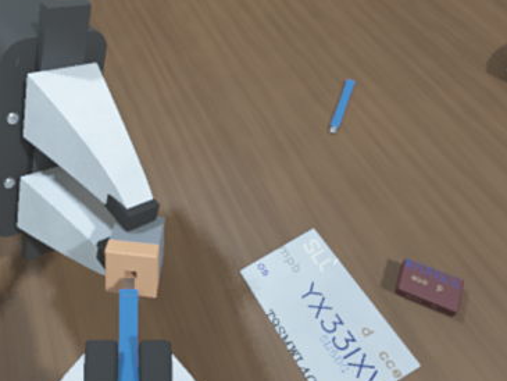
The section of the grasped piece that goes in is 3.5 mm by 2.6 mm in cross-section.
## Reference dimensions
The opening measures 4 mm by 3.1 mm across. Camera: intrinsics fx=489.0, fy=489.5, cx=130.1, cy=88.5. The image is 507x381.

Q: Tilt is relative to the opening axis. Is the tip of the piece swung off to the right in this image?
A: No.
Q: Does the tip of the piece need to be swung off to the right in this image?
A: Yes.
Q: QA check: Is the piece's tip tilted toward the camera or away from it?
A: The tip is tilted 3° away from the camera.
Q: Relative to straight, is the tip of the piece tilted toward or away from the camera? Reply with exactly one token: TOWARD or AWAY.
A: AWAY
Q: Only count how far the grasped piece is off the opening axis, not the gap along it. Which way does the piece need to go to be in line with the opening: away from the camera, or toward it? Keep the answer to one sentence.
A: It needs to go toward the camera.
